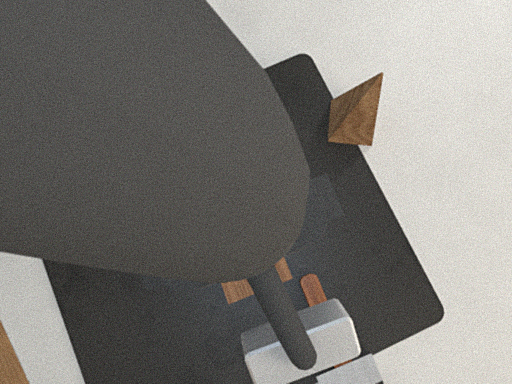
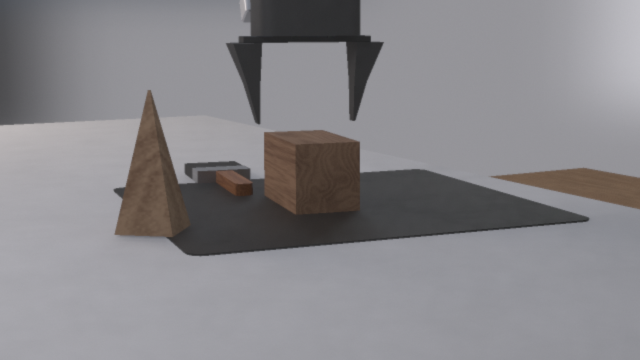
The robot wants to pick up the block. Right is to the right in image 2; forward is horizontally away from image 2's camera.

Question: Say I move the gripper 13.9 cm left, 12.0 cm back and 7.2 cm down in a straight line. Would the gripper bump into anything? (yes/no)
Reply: yes
